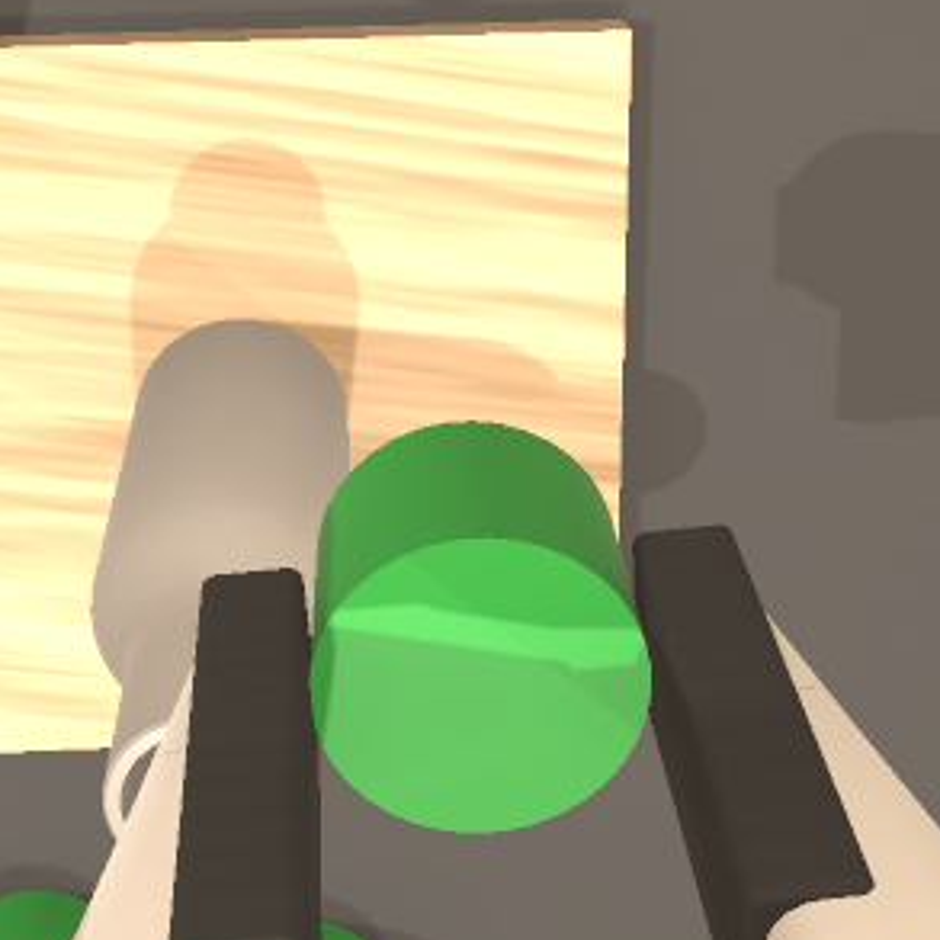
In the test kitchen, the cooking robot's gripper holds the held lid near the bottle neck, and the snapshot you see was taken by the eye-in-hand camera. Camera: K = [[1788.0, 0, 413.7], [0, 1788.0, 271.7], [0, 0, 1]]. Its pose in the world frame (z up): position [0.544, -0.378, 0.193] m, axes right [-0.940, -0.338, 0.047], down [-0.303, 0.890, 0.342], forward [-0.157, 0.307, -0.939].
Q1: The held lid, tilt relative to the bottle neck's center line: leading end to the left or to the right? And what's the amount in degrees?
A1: 1.3° right

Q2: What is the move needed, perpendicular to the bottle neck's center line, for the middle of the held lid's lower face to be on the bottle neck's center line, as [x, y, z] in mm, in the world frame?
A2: [10.0, 30.2, 0.0]

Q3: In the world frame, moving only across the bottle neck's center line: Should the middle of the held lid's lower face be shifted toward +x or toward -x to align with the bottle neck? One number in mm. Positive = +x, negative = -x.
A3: 10

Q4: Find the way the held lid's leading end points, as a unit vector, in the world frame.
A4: [-0.02, -0.01, -1.00]

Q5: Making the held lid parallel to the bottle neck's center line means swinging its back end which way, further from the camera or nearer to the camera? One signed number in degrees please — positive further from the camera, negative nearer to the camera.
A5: 0.0

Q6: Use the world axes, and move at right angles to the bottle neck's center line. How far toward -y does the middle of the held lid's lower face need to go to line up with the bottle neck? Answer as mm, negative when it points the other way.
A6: -30

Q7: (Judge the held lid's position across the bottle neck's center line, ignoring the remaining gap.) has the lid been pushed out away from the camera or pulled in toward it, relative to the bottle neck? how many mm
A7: pulled in toward the camera, 25 mm
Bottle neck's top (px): (202, 802)
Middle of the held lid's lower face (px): (466, 555)
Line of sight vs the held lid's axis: 29.1°
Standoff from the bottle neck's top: 7 mm
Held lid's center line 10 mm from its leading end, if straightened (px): (478, 632)
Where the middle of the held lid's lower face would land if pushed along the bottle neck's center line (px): (459, 506)
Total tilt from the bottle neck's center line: 1.3°
